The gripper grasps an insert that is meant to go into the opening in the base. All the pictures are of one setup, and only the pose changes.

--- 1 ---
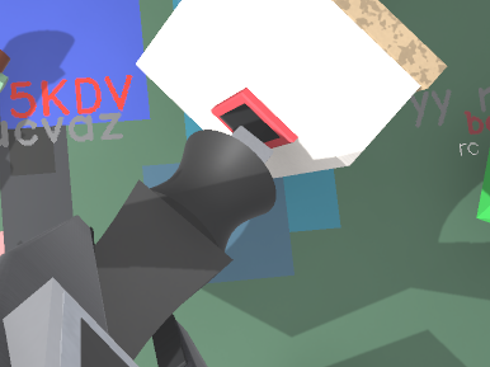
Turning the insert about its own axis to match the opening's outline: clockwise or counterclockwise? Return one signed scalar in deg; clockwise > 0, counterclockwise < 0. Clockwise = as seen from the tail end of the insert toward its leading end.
13
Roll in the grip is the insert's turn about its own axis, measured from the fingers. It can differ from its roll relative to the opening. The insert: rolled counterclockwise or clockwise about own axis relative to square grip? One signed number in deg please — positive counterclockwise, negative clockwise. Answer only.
24
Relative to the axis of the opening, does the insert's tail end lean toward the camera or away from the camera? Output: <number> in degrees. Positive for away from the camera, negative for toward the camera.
-9
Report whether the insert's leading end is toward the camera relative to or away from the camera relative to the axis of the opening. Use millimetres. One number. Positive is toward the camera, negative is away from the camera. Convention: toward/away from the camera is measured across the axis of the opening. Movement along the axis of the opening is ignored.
-2.0
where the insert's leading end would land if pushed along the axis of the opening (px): (258, 140)

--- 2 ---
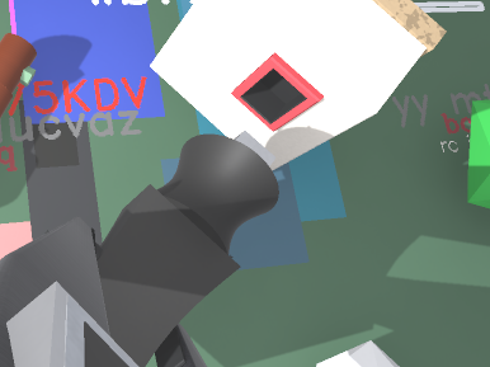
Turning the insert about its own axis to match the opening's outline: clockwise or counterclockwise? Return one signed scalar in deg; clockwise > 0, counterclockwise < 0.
1
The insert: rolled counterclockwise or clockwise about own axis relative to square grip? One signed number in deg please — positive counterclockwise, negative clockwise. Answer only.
15
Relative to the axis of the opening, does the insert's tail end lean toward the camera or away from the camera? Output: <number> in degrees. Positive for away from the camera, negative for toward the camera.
0
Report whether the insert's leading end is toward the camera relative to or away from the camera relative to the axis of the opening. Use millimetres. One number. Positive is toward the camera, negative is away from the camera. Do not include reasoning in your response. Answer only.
2.7
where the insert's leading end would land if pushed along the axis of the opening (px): (288, 102)

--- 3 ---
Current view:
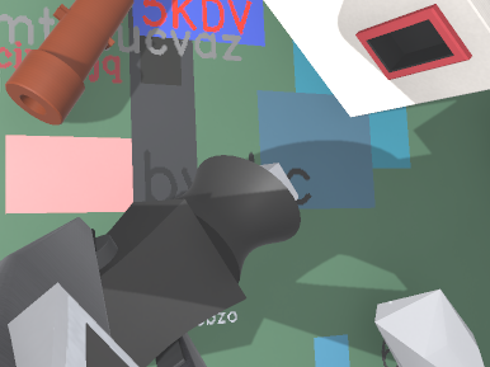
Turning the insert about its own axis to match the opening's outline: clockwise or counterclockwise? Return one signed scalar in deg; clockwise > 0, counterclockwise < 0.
0
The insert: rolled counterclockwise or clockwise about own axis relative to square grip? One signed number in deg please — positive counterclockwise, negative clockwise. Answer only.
0
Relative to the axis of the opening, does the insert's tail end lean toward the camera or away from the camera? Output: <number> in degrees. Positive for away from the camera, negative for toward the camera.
-3
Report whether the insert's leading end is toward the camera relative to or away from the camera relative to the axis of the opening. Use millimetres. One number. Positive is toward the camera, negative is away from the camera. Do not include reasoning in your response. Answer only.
-9.0
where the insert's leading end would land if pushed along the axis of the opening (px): (375, 59)

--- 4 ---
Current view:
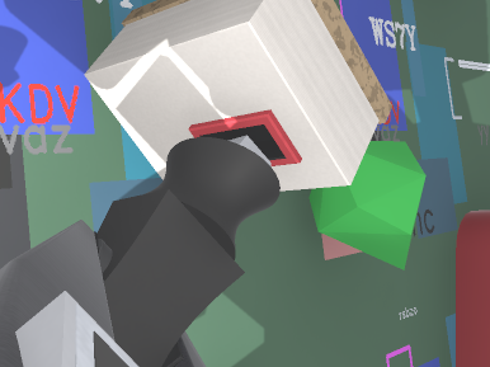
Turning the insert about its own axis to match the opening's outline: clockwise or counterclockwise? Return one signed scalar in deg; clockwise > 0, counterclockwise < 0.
12
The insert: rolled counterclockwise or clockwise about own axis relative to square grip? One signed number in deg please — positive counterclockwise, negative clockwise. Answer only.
0
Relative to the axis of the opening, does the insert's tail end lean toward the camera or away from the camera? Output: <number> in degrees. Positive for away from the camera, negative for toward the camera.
6
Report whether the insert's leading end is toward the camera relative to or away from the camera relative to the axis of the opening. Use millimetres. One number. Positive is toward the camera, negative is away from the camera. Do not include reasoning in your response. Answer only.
-0.1
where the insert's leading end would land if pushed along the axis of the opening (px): (240, 146)

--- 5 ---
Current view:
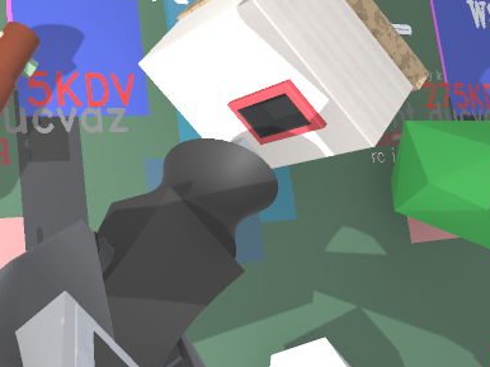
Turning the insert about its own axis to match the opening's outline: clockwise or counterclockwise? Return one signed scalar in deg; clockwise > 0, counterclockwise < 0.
0
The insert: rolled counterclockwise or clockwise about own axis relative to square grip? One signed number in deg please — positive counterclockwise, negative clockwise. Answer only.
0
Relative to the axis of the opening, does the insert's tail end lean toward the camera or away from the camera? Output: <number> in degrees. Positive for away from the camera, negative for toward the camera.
-3
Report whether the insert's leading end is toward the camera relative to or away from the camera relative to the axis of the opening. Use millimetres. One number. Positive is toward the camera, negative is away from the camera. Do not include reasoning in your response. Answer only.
5.2
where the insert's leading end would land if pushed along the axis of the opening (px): (275, 102)

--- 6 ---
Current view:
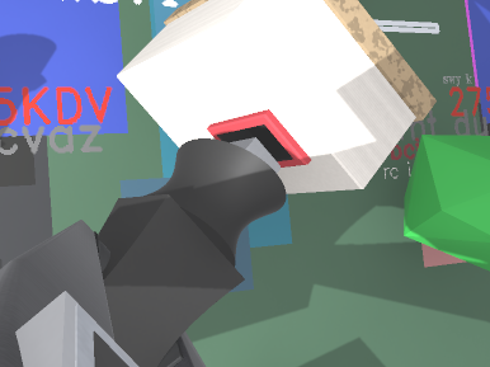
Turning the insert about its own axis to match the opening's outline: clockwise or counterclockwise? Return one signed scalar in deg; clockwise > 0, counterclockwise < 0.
0
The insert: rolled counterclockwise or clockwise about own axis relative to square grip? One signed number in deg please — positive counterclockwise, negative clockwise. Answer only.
0
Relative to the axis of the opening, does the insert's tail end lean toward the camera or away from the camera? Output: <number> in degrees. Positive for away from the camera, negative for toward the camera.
0
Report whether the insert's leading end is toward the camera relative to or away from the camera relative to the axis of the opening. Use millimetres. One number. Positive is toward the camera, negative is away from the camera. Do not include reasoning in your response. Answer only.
0.0
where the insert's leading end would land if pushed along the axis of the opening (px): (253, 146)

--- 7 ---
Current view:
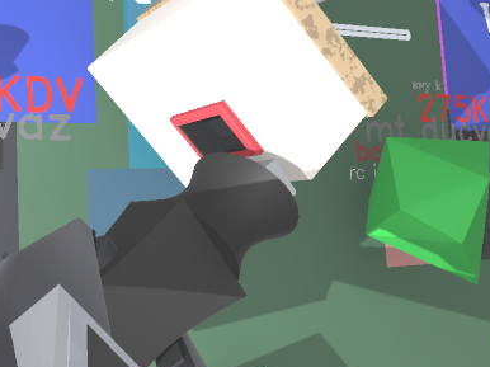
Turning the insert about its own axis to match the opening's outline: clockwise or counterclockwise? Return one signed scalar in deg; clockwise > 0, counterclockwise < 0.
0
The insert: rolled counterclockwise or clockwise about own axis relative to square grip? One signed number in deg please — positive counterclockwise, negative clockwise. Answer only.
0
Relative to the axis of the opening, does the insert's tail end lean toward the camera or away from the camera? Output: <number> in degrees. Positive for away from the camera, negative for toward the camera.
-2
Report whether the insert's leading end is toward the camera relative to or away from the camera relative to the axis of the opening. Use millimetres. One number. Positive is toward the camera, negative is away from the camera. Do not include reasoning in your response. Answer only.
2.8
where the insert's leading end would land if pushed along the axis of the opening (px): (264, 175)

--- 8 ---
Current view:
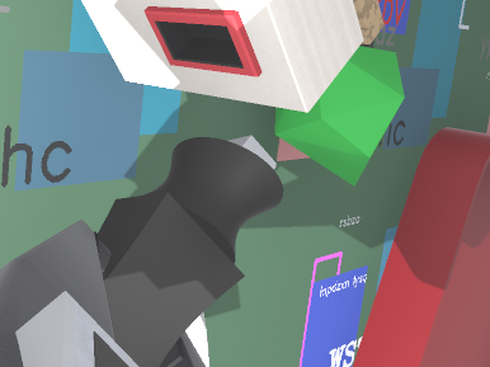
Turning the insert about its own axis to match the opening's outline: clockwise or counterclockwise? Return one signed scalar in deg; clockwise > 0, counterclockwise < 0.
25
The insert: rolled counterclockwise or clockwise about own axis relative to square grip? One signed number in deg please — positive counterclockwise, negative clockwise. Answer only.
0
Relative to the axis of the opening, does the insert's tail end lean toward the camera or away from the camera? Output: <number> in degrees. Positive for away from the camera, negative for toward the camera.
0
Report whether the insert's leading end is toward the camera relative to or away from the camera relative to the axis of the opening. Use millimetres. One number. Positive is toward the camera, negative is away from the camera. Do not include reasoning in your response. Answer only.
-21.1
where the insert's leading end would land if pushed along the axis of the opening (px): (241, 153)
